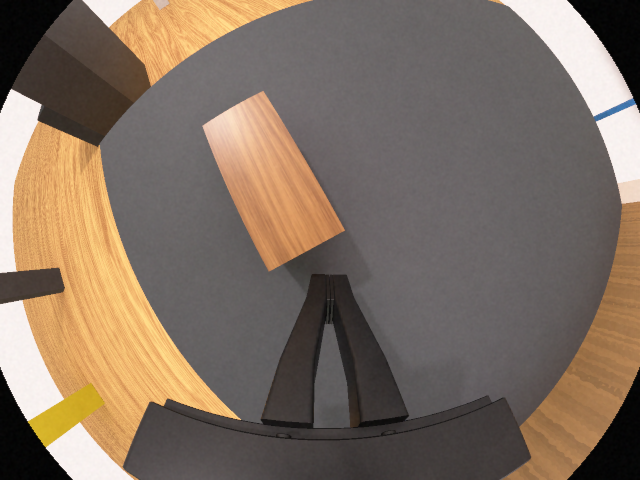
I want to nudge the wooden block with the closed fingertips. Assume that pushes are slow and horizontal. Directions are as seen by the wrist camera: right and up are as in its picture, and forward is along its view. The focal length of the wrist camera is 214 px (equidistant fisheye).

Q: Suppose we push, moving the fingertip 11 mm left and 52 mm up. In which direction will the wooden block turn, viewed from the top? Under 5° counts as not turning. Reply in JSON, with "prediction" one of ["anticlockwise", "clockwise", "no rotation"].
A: {"prediction": "anticlockwise"}

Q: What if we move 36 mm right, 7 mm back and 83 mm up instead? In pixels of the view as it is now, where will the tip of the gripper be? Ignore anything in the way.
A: [382, 164]
